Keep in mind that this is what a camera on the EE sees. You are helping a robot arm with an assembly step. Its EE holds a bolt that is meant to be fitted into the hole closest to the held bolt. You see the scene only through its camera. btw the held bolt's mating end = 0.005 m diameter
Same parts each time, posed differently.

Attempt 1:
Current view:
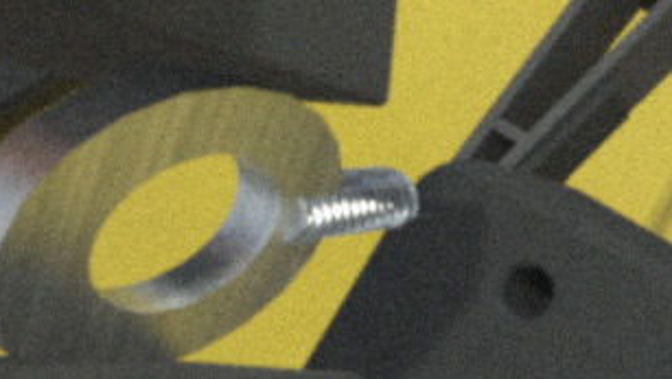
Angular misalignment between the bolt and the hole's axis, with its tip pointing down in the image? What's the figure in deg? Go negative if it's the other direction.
-14
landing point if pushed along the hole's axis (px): [533, 224]

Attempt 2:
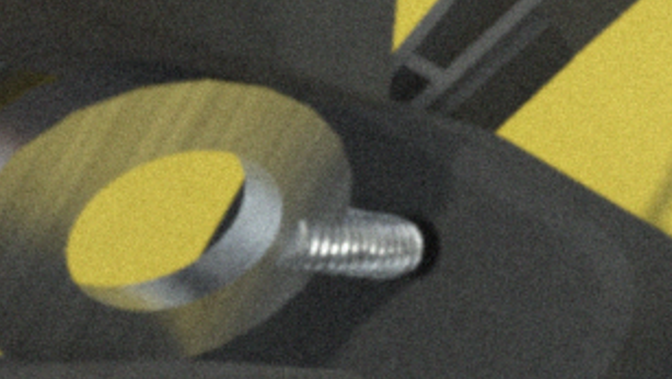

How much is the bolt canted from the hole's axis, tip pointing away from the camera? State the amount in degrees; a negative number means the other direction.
0

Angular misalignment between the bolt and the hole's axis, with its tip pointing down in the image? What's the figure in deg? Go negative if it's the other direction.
0
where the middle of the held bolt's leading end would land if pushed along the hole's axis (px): [404, 248]

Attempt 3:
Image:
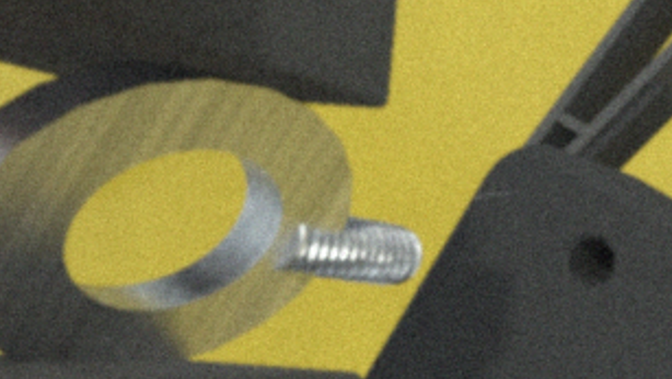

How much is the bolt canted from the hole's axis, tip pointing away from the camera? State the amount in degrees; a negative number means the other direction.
-2

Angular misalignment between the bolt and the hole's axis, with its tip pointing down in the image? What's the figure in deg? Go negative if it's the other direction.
1
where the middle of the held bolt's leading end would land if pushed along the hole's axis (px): [602, 283]

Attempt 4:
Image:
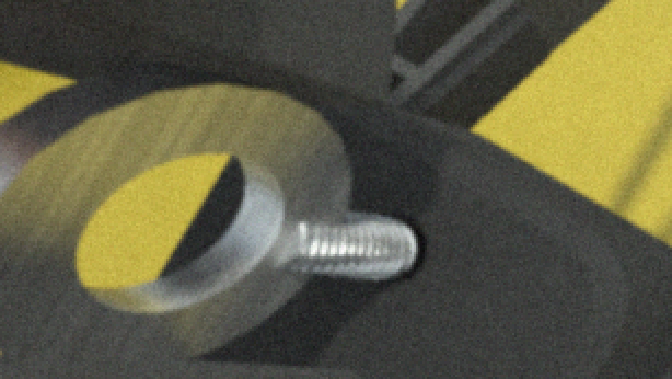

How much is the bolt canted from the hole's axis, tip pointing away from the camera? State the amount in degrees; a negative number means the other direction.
0

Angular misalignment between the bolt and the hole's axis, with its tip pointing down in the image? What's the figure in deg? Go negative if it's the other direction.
0
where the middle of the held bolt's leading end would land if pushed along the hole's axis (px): [388, 249]

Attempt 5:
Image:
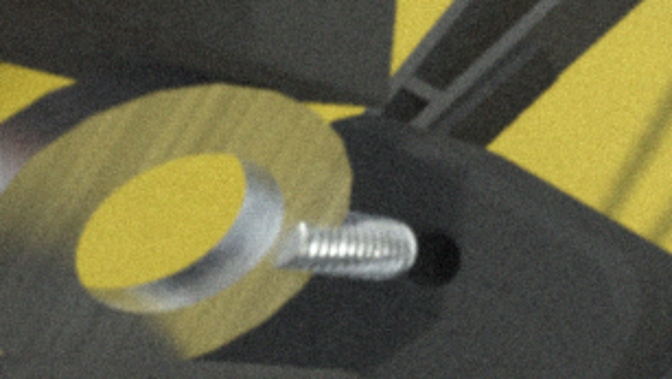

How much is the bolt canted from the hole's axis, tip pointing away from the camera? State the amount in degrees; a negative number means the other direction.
-1

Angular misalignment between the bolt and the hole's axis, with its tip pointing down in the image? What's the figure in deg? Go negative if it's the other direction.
0
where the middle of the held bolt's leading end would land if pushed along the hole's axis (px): [470, 259]

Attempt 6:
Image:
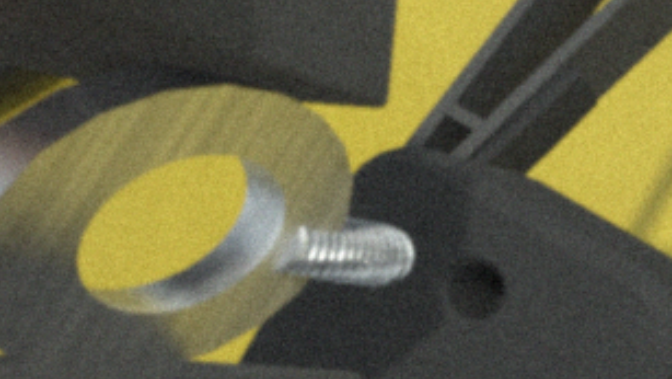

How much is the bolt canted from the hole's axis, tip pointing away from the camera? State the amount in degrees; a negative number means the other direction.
1

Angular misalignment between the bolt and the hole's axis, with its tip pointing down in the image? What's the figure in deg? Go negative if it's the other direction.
2
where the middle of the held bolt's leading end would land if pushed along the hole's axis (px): [473, 266]

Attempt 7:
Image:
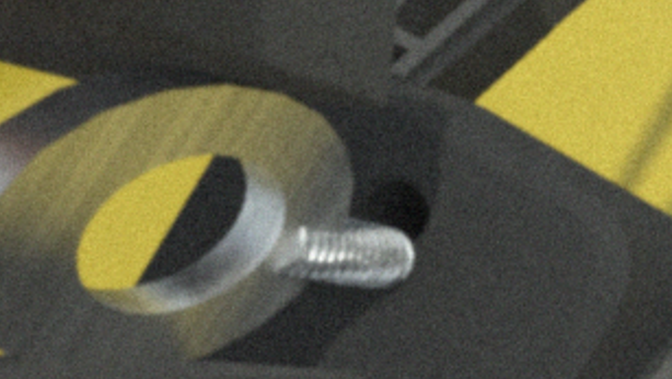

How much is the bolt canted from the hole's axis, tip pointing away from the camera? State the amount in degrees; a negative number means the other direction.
1

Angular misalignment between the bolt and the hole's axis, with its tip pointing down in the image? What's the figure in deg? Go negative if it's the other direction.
2
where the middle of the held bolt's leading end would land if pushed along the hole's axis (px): [387, 257]

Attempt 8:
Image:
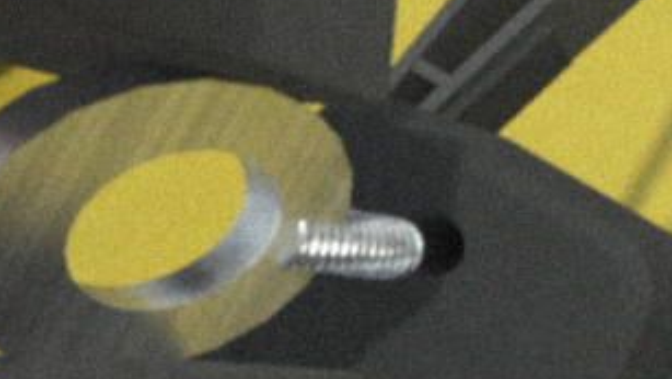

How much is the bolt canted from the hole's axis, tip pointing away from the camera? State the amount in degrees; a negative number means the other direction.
-3

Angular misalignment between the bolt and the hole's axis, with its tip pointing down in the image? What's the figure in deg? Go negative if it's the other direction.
0
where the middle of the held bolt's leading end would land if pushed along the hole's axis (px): [445, 254]
